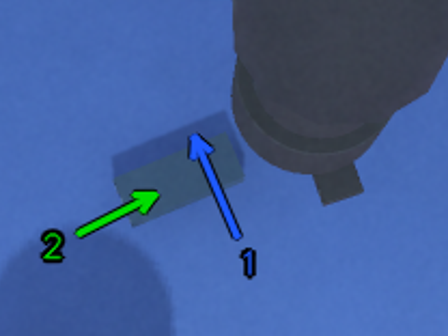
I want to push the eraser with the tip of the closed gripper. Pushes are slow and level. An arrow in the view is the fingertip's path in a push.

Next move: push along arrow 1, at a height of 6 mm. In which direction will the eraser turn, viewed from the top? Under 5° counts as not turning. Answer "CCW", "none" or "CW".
CCW
